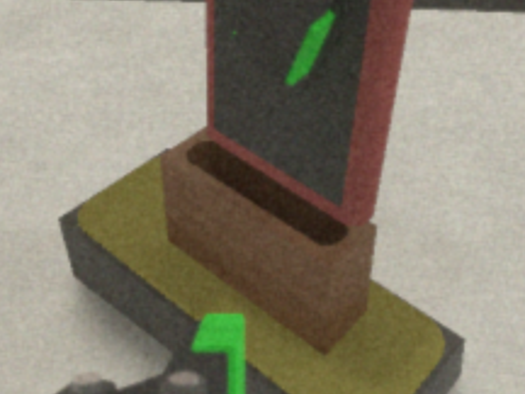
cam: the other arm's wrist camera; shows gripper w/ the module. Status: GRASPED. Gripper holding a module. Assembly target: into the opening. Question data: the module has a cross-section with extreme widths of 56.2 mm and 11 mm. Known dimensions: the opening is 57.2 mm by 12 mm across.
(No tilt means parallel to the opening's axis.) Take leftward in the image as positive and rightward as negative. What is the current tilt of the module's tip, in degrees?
2°
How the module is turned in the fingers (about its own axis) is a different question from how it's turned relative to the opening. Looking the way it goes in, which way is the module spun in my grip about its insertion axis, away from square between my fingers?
Clockwise
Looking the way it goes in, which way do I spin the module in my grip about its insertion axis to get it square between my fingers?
Counterclockwise
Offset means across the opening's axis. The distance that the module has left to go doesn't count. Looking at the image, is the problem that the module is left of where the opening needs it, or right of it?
It's right of it.
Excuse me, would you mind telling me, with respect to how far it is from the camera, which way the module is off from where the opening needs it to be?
Too near the camera
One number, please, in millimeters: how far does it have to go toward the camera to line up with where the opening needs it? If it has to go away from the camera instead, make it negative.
-1.9 mm
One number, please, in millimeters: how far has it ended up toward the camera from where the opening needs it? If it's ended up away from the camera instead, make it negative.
+1.9 mm
